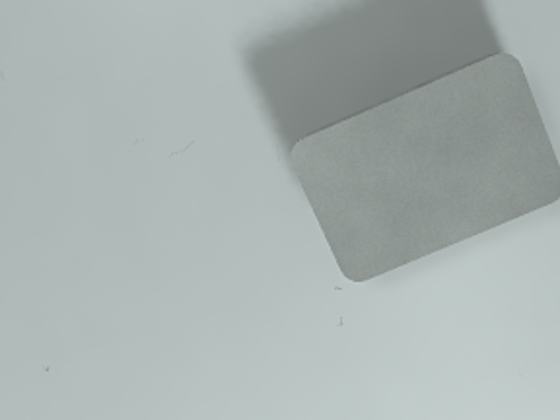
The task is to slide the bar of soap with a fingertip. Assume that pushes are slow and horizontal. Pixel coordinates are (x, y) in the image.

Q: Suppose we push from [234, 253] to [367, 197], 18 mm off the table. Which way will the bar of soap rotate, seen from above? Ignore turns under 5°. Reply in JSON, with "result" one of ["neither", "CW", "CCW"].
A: {"result": "neither"}
